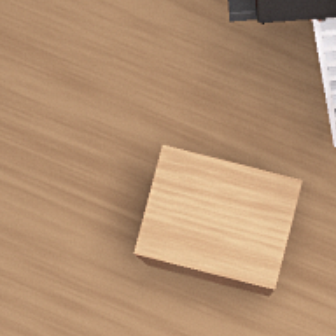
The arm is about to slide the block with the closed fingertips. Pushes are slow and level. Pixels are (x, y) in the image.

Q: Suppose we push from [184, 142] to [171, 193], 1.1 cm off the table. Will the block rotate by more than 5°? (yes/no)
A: yes
